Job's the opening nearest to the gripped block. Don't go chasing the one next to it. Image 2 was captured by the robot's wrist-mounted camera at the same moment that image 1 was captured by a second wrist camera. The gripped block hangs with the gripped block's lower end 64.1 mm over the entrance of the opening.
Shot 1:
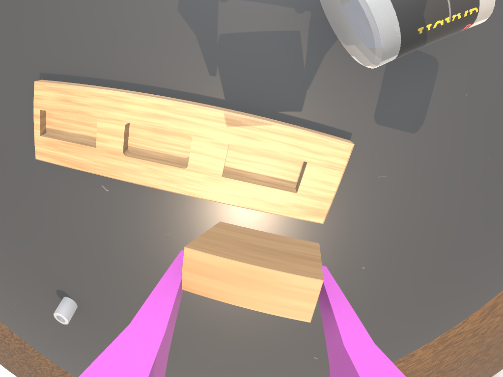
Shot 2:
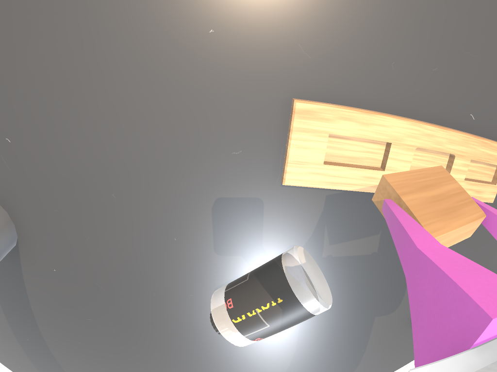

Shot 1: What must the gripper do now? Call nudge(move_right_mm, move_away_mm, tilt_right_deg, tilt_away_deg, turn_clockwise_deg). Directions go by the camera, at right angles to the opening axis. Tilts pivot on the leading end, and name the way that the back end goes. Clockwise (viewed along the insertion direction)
nudge(2.1, -7.7, 9, 21, 5)
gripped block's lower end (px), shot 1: [265, 249]
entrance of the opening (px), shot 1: [264, 169]
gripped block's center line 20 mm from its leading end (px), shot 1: [256, 268]
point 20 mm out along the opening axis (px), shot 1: [265, 183]
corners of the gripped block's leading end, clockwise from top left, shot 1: [220, 221], [319, 243], [310, 276], [215, 253]
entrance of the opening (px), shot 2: [358, 153]
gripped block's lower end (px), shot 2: [409, 181]
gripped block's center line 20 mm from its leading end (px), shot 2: [435, 212]
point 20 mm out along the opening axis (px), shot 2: [370, 163]
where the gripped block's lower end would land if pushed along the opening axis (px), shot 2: [360, 141]
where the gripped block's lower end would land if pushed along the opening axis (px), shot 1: [261, 181]
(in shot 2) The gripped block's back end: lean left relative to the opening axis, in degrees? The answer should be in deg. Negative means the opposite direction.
-13.6
